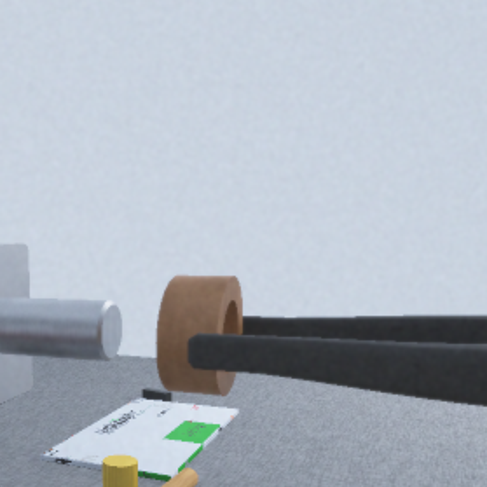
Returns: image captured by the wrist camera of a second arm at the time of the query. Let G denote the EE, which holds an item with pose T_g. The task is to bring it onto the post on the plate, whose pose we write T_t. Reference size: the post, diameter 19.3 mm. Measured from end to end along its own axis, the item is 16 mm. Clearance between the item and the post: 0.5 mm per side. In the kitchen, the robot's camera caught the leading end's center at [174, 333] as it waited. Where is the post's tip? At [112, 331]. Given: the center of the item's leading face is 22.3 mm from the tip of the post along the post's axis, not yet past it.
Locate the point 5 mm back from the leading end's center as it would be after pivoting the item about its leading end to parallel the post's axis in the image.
[190, 334]

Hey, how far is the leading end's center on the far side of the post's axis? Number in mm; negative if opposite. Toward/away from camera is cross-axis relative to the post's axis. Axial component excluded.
-7

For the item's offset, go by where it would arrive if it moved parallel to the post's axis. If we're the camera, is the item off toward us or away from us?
toward us

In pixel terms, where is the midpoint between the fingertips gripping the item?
[208, 339]

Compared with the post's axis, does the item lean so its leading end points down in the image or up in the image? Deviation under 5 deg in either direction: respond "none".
none

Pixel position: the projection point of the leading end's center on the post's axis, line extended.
[181, 334]

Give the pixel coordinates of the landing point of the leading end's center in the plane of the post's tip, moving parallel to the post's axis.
[103, 330]
